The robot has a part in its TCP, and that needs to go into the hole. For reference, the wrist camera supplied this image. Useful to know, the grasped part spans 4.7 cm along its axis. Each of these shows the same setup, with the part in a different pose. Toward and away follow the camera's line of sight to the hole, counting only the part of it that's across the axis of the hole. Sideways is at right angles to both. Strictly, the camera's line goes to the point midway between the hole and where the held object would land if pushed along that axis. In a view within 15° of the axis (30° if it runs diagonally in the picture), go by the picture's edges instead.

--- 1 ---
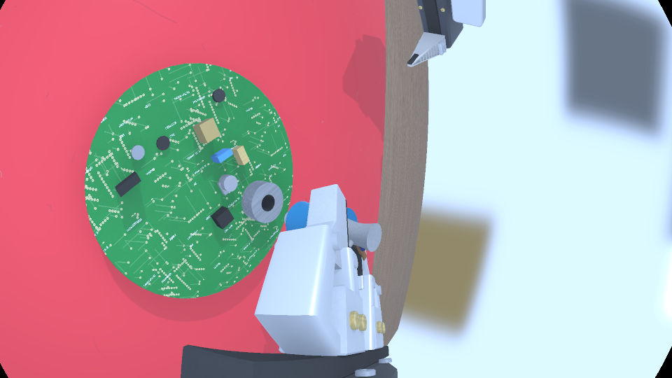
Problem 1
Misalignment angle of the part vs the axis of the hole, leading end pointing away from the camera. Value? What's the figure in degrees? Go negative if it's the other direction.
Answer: 7
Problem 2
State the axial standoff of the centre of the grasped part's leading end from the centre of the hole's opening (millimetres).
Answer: 16.8 mm

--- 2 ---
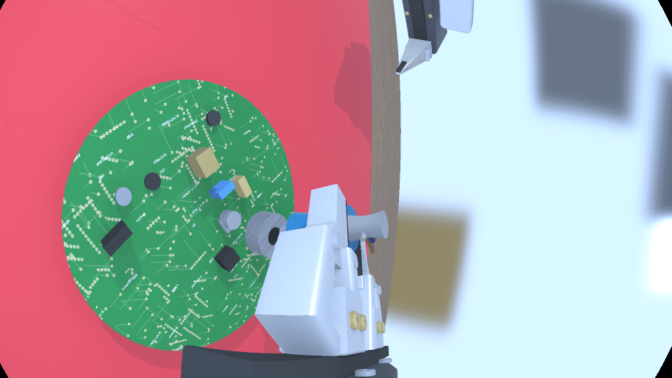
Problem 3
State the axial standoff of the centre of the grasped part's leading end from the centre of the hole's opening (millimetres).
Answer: 6.3 mm

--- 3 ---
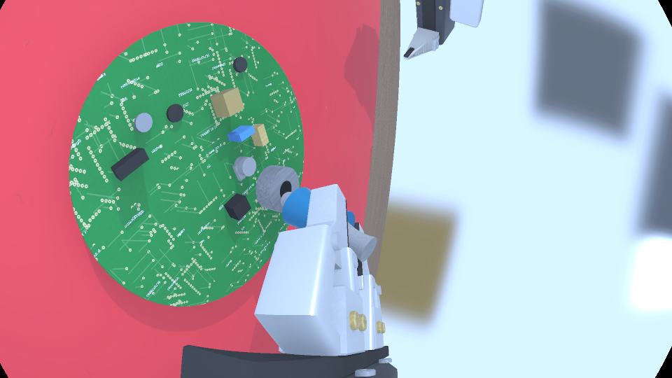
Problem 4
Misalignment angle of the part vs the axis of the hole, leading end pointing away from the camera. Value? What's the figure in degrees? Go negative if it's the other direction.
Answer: 7
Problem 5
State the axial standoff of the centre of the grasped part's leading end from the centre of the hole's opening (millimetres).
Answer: 1.3 mm

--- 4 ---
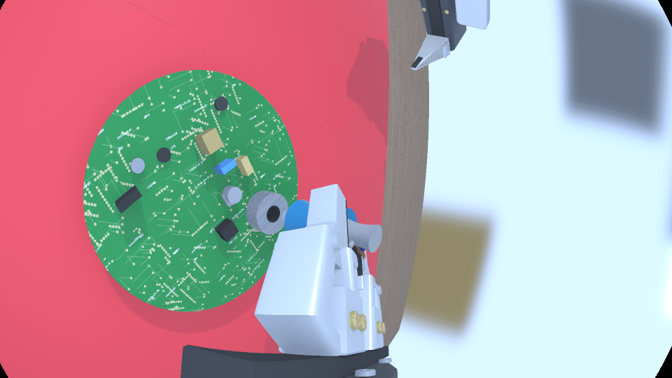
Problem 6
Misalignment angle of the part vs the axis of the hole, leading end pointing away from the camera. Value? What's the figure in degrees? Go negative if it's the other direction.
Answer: 3
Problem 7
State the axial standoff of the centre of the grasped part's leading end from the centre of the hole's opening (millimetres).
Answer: 11.4 mm

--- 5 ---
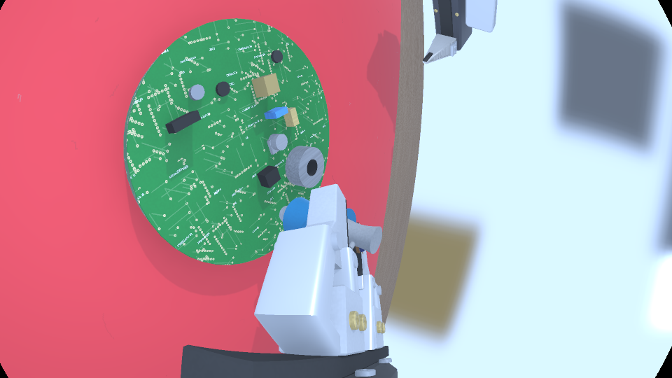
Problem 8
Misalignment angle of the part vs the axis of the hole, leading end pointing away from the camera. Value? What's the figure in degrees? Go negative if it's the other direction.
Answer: 2
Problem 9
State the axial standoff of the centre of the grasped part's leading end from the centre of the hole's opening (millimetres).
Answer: 2.3 mm

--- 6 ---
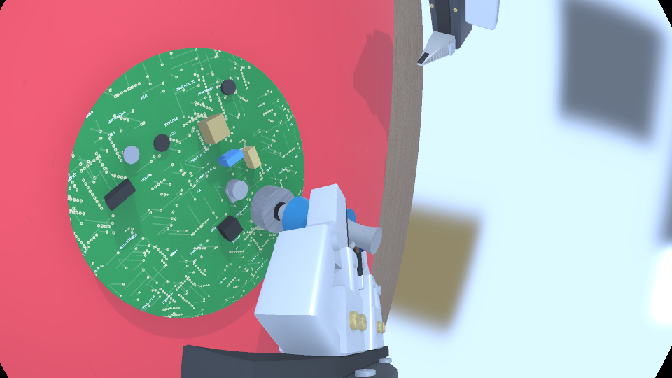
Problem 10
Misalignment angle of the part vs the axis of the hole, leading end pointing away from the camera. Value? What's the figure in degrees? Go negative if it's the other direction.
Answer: 0
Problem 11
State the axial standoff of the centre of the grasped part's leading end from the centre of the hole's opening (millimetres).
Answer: 2.0 mm

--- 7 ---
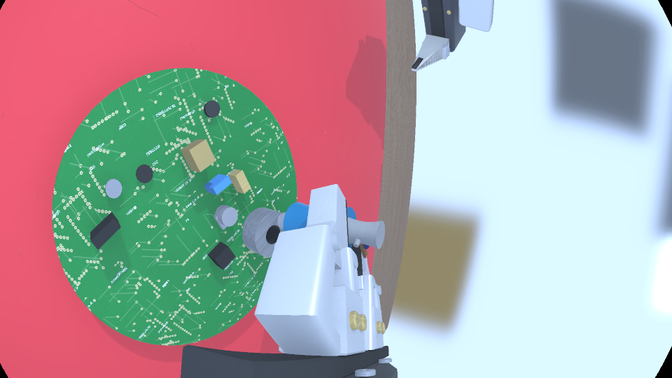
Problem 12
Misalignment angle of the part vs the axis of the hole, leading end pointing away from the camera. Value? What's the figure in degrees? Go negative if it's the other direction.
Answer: 0
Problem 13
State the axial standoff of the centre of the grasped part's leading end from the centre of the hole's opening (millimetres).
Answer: 0.9 mm

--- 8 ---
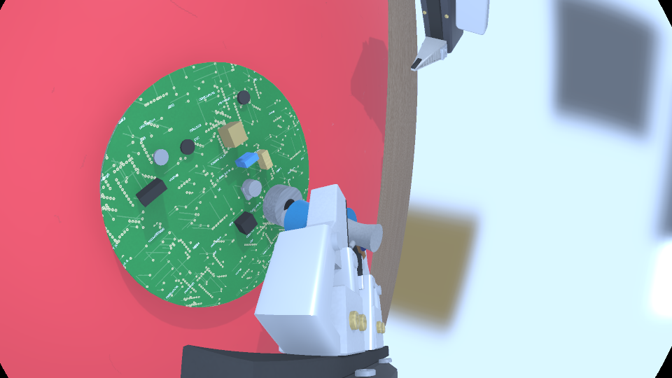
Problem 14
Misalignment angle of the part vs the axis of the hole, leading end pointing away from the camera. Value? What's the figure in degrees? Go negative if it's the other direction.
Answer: 5
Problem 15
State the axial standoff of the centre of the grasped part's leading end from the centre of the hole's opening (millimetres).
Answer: 7.6 mm
